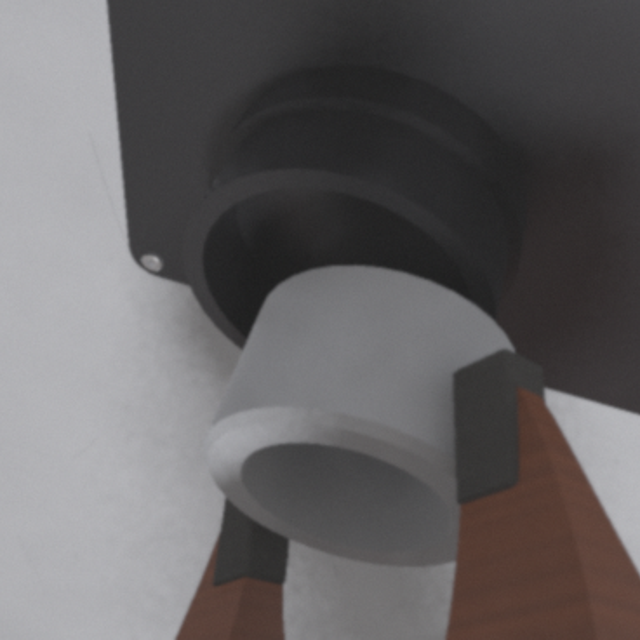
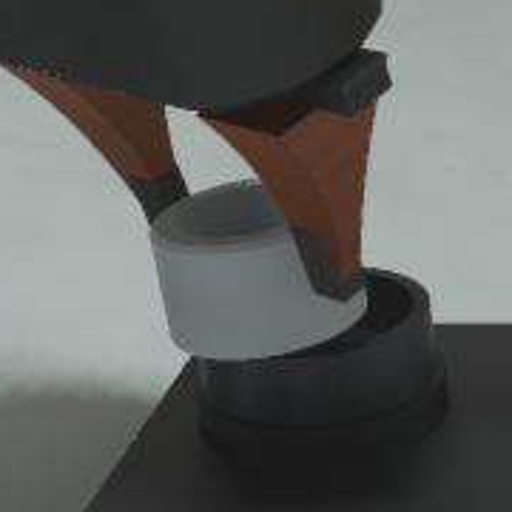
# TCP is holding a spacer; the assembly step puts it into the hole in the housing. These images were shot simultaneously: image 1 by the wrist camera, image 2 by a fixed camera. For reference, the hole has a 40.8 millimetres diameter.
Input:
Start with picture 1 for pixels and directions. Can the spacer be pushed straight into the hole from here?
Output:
Not yet. Tilt the spacer's back end 4° nearer to the camera, pivoting on its leading end. Move the spacer 9.9 mm to the left and 5.5 mm nearer to the camera. Then push it straight in.
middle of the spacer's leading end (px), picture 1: (386, 354)
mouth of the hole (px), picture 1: (335, 297)
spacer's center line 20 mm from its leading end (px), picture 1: (350, 482)
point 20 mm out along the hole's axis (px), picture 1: (289, 412)
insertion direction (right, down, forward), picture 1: [0.21, -0.61, 0.76]
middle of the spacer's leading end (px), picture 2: (268, 316)
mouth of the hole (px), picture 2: (312, 309)
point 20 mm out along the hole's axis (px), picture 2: (302, 215)
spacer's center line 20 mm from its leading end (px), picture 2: (250, 221)
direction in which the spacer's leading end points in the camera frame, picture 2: [0.17, 0.93, 0.34]
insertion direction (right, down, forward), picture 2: [0.10, 0.93, 0.34]
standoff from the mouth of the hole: 2.5 mm
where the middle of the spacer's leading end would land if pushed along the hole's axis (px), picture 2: (270, 328)
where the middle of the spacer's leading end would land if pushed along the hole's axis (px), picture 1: (390, 341)
